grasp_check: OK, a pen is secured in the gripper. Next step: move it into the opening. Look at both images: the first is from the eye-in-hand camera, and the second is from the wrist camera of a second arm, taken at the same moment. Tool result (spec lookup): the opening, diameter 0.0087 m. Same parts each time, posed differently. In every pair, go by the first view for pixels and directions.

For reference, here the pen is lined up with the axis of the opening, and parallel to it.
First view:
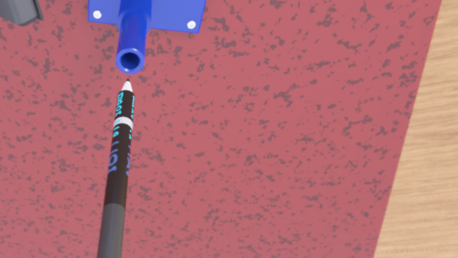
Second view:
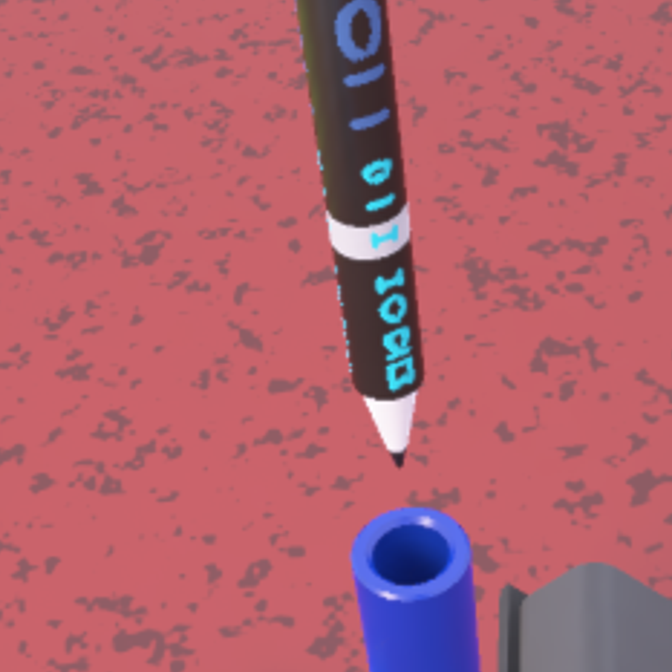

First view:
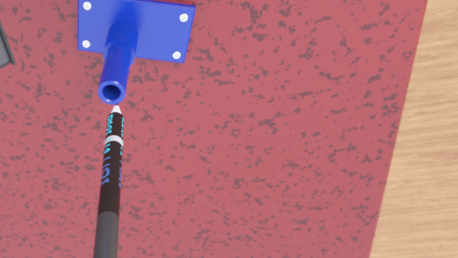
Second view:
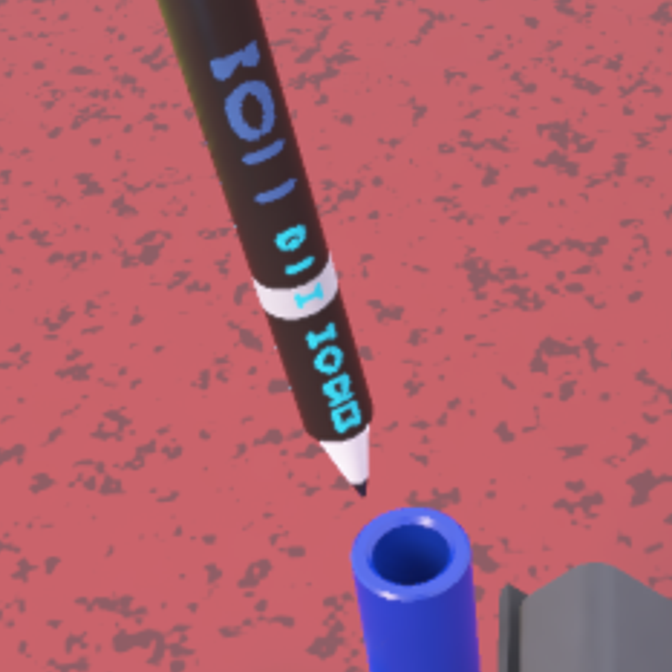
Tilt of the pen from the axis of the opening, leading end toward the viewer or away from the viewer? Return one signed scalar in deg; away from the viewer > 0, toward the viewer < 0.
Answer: 6
